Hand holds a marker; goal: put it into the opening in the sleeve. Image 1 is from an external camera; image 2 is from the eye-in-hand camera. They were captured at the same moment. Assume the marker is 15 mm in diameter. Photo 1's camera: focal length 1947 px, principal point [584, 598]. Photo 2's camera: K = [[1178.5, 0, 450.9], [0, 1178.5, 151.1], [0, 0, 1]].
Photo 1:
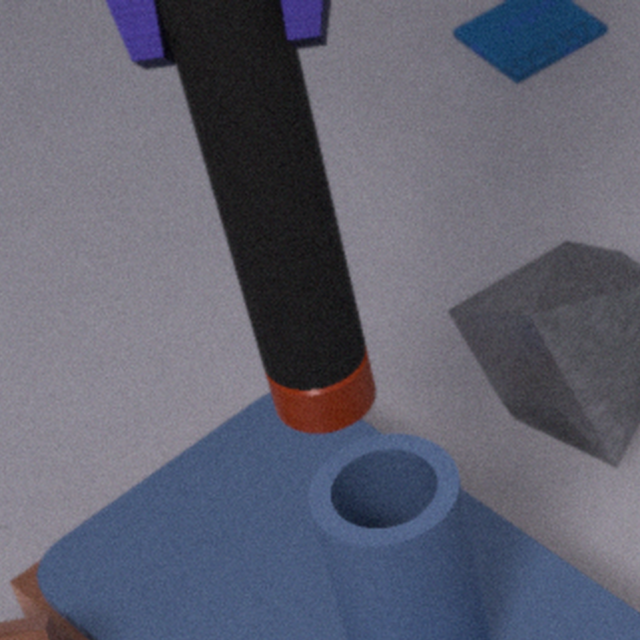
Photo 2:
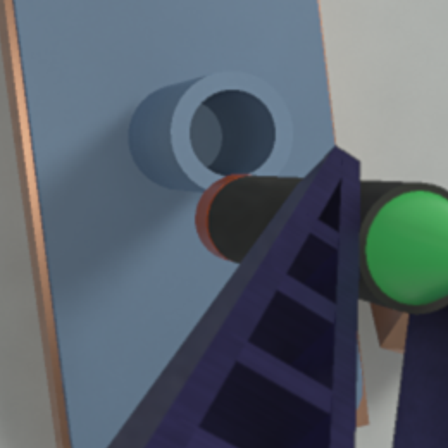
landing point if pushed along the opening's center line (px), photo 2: [227, 216]
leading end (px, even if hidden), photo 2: [236, 217]
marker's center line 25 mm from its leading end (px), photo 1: [293, 272]
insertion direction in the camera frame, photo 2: [-0.43, 0.01, 0.90]
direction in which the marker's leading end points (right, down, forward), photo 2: [-0.43, 0.01, 0.90]
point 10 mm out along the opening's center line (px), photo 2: [248, 132]
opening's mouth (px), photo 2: [233, 133]
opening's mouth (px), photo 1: [384, 488]
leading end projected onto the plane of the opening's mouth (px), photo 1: [334, 431]
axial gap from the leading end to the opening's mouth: 6.2 mm
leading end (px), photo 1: [326, 402]
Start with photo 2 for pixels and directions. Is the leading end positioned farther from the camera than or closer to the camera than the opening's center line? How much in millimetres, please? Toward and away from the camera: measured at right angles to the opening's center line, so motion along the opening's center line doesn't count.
0.4 mm closer
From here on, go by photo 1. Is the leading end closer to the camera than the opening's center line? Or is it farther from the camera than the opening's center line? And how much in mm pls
13.9 mm farther
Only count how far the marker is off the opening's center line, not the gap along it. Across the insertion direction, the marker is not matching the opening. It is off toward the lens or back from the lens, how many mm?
Back from the lens, 13.9 mm.
